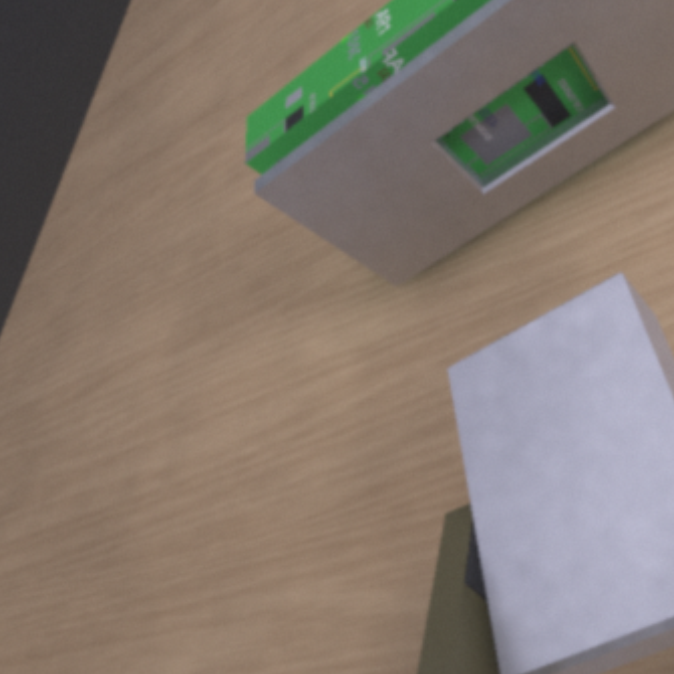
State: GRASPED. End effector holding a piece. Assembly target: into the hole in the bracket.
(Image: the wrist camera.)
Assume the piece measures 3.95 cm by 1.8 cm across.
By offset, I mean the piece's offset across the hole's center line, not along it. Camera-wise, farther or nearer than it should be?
Nearer
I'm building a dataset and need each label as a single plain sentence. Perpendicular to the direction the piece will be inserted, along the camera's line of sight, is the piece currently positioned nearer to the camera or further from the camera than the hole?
It is positioned nearer to the camera.
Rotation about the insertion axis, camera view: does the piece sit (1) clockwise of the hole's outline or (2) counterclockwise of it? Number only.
1
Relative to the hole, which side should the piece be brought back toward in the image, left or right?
Right
